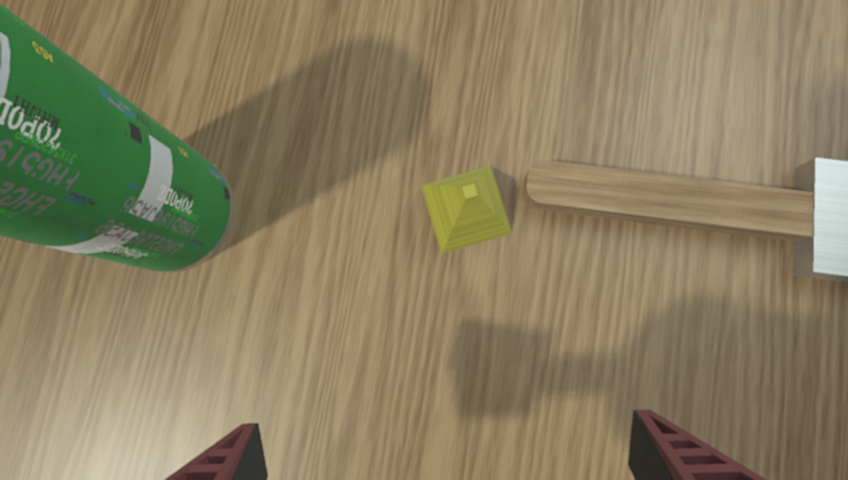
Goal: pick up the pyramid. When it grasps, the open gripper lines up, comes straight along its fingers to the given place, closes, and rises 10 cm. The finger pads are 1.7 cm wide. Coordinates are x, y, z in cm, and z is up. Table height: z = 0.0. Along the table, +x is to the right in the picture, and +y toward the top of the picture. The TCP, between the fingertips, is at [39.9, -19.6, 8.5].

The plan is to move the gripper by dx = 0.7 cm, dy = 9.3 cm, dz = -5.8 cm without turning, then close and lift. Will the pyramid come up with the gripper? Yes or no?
No

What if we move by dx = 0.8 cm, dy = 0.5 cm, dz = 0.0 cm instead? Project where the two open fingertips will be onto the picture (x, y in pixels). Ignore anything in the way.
[294, 428] and [660, 416]

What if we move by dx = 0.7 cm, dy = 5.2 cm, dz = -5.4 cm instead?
[336, 271] and [589, 261]

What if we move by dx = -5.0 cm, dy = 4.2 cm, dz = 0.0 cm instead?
[87, 286] and [429, 272]

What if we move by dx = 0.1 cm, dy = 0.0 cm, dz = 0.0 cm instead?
[268, 449] and [634, 437]

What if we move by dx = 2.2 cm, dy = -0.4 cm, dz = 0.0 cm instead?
[349, 469] and [721, 457]
